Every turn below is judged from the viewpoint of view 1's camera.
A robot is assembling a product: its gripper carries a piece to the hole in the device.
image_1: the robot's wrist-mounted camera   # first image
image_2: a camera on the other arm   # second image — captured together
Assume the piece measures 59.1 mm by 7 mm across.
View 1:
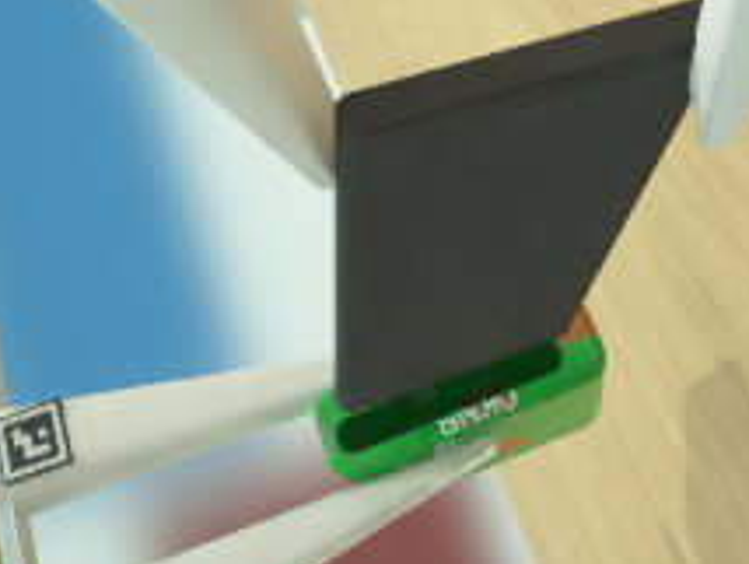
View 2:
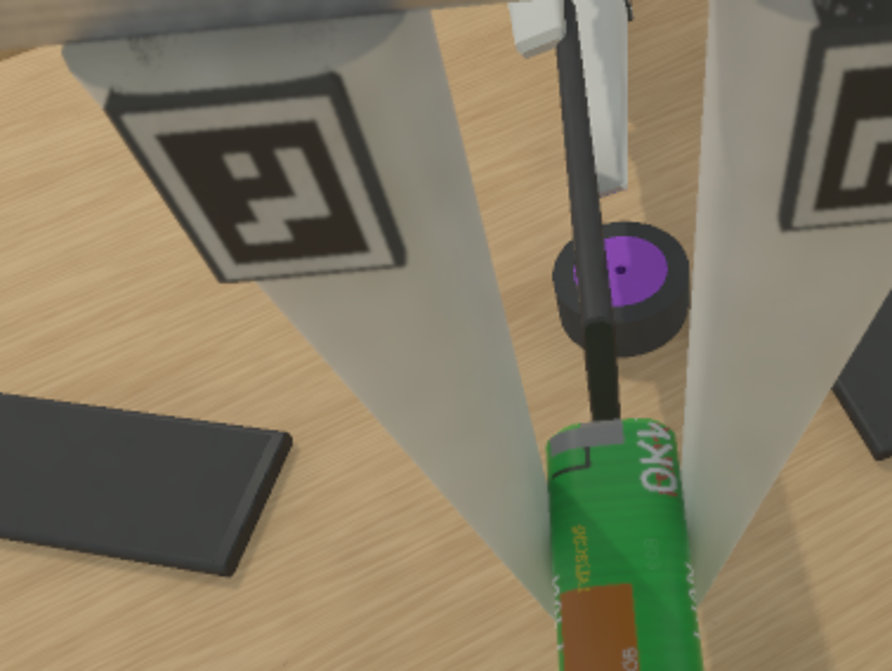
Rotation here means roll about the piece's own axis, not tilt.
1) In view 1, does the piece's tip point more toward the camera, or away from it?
away

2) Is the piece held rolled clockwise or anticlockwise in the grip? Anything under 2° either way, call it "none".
anticlockwise
